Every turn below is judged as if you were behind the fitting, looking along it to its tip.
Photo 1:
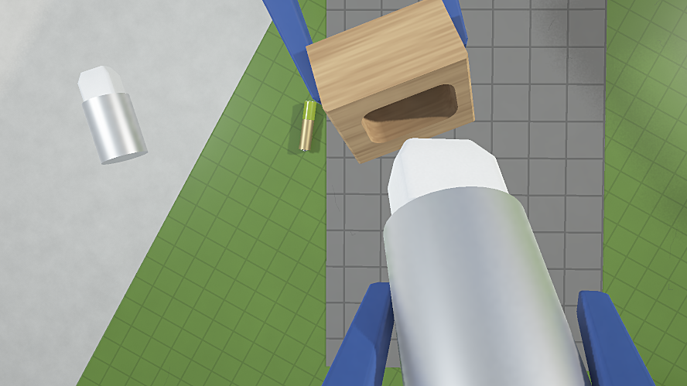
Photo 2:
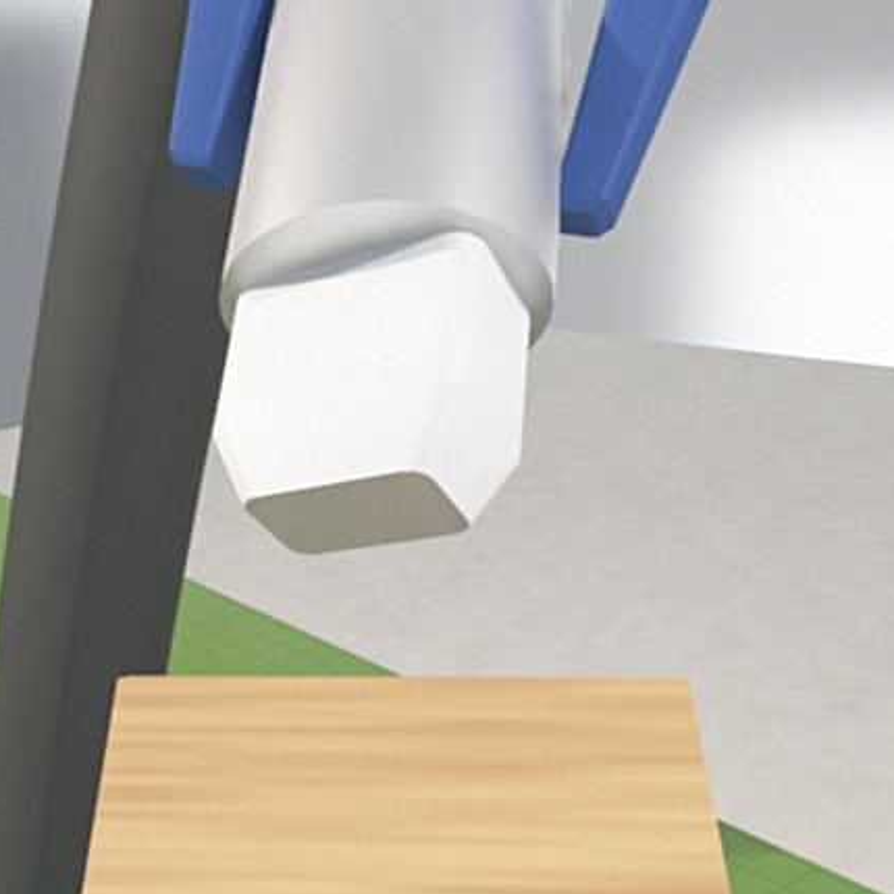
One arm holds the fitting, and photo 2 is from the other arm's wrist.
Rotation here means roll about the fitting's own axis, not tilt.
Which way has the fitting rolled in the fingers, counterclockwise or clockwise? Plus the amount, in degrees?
17.7° clockwise
